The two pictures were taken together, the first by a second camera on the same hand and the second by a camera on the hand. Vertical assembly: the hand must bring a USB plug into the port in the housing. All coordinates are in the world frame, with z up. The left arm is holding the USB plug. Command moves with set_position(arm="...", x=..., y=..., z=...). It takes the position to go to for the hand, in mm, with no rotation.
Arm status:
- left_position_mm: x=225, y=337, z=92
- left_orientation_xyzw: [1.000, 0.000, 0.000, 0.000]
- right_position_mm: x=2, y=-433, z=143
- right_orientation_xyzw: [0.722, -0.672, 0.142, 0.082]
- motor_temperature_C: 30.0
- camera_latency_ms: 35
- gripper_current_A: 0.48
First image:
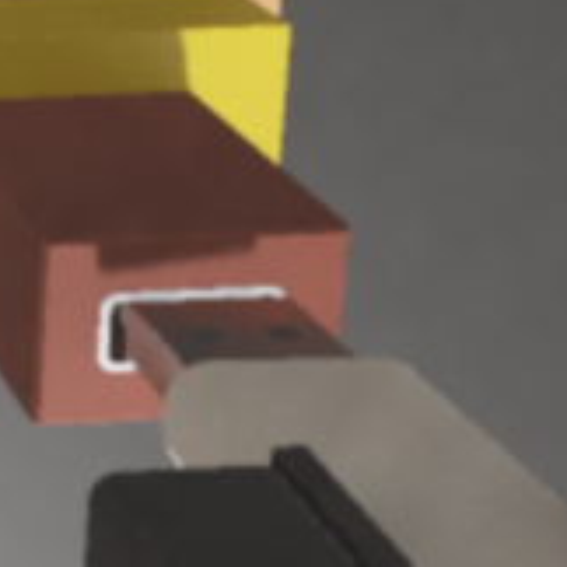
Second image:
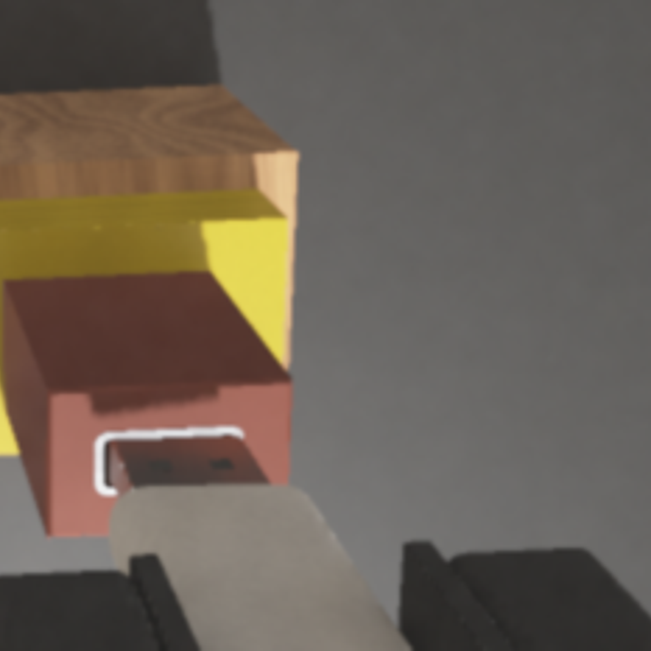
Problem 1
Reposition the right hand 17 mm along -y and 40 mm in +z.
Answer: set_position(arm="right", x=2, y=-450, z=183)
